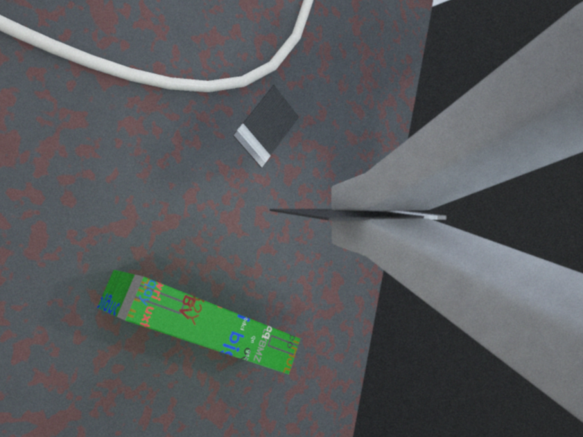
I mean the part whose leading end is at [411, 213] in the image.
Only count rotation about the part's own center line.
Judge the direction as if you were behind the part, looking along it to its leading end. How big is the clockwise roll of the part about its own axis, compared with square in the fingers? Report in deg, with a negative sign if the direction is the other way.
6
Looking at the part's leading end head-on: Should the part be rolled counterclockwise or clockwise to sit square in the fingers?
clockwise
